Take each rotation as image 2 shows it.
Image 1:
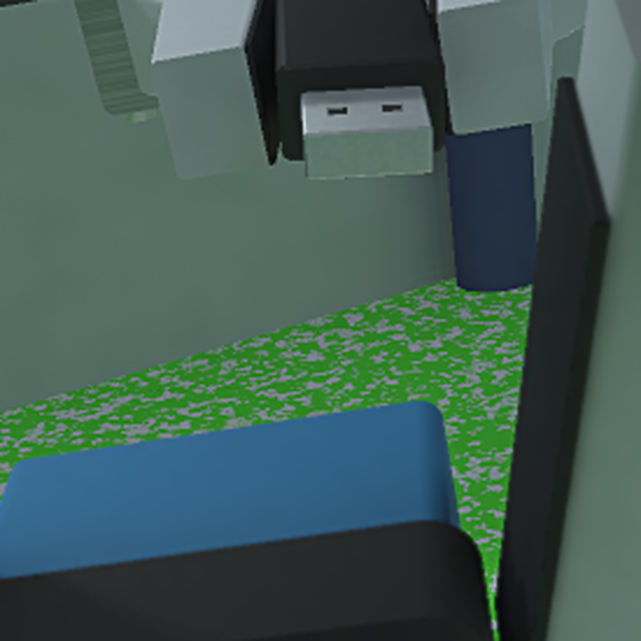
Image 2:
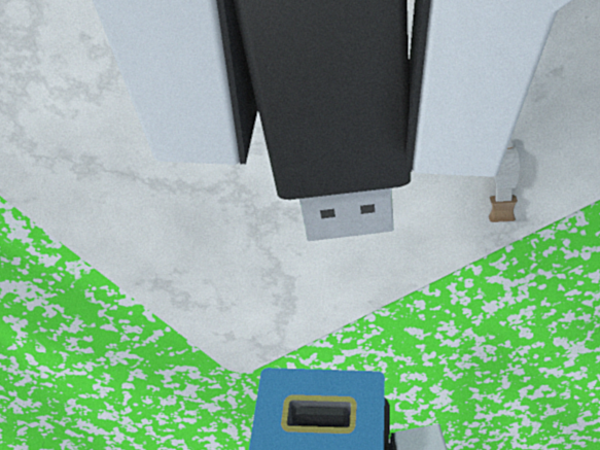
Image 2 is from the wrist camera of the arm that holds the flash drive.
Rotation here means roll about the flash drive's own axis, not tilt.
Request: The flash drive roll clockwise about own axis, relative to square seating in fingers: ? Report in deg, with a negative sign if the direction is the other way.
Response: -7.8
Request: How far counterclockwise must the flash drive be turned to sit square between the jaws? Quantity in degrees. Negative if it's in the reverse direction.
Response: -7.8
